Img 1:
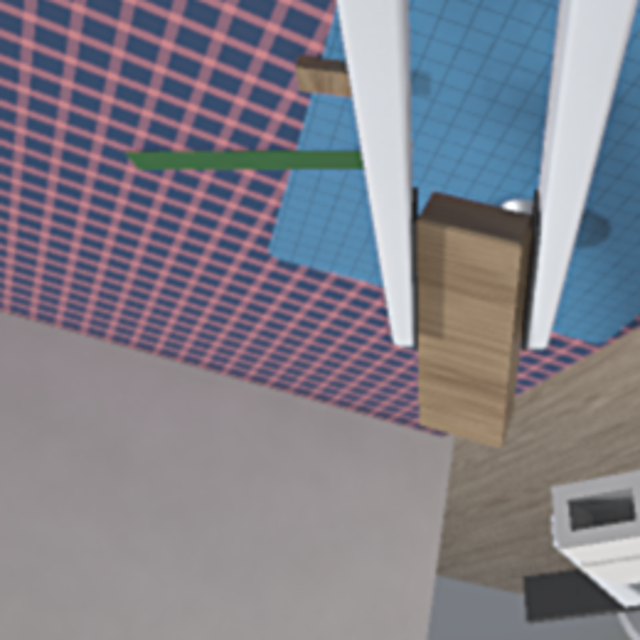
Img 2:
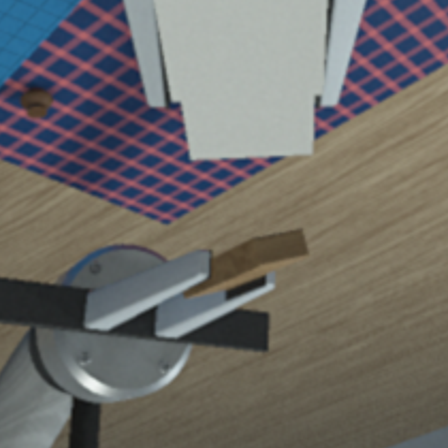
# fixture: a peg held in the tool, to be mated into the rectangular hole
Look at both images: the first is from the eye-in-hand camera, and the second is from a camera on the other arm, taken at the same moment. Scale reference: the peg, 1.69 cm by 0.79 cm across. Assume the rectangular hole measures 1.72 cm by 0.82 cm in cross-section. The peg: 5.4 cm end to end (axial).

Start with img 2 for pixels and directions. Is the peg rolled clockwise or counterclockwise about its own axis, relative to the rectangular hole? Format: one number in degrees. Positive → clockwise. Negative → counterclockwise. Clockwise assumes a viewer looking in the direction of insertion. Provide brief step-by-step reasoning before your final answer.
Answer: Across its tip, its midline runs from (278, 234) to (285, 259)
Matched to the rectangular hole, that would run from (282, 234) to (281, 259)
So it's rolled about 18° clockwise
Final answer: +18
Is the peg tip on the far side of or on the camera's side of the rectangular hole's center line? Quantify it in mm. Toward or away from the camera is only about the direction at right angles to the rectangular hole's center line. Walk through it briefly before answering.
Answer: Img 2: tip at (281, 247), rectangular hole at (250, 126)
Img 1: tip at (466, 422), rectangular hole at (601, 509)
Let g be the gap along the axis, d the offset away from img 2's camera, and s the offset to the right in img 2
s ≈ 6.2 mm
In img 2 it looks 33.8 mm out along the axis: 0.63 g - 0.78 d + 0.02 s = 33.8
In img 1 it looks 31.2 mm out along the axis: 0.38 g + 0.59 d + 0.71 s = 31.2
Solving: g = 61.0 mm, d = 6.1 mm
Final answer: far side, 6.1 mm
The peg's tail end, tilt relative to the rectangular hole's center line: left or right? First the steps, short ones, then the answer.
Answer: Tip at (281, 247)
50 mm back along its center line: (209, 280)
If it were straight, that would be at (283, 325)
The difference has a component of 72.8 px left
At about 3.06 px/mm, that's 72.8 / 3.06 = 23.8 mm
Its tail end leans asin(23.8 / 50) = 28° that way, so its tip points right
Final answer: left
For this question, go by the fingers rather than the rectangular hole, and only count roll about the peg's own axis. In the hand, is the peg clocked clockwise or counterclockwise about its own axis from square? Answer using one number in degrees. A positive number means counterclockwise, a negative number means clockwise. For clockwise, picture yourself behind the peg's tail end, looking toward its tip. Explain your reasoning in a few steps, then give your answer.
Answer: Across its tip, its midline runs from (278, 234) to (285, 259)
Square in the fingers, that would run from (282, 234) to (281, 259)
So it's rolled about 18° clockwise
Final answer: -18
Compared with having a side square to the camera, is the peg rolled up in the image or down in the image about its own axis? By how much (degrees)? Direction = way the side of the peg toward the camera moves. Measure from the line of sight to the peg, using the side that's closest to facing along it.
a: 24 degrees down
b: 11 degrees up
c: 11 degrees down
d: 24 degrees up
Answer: b
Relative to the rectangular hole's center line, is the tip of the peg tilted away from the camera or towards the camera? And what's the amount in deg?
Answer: towards, 17 degrees
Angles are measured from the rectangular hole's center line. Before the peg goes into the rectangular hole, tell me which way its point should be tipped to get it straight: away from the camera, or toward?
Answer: Away
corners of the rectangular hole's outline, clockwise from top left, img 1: (567, 499), (632, 487), (636, 520), (570, 531)
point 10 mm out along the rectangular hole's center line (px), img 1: (587, 501)
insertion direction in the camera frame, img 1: [0.45, 0.38, 0.81]
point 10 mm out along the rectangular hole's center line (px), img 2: (252, 154)
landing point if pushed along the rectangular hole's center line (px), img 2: (278, 103)
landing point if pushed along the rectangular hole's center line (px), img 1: (575, 490)
